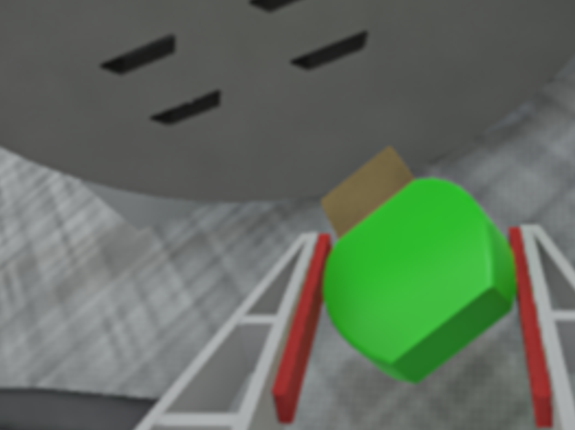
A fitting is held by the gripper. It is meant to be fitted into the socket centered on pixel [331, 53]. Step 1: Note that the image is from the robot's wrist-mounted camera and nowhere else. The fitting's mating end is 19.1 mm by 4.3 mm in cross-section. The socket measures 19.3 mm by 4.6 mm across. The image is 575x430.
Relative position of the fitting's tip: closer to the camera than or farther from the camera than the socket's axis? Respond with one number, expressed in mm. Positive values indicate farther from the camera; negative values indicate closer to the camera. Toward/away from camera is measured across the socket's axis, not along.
8.5

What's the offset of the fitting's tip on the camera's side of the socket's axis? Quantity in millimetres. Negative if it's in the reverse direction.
-8.5

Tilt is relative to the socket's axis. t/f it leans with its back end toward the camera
true

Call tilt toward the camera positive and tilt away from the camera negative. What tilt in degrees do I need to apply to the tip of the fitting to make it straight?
+13°

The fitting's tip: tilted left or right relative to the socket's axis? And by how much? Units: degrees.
left, 14°

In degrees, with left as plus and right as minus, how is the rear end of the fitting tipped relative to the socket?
-14°

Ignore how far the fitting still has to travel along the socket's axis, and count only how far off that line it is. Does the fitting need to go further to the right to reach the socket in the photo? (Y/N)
N

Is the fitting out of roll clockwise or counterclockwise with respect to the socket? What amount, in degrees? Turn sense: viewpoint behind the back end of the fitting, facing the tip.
counterclockwise, 8°

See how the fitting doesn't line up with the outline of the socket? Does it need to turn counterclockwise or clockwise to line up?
clockwise

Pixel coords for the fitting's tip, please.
[359, 178]

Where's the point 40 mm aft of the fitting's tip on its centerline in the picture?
[443, 319]

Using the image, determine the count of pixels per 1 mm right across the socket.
4.3

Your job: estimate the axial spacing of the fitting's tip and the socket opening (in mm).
31.0 mm

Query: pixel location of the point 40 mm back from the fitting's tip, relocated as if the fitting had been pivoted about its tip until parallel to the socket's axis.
[388, 366]

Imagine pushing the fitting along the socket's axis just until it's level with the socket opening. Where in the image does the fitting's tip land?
[344, 77]

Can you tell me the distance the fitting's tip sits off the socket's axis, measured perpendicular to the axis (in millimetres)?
8.8 mm
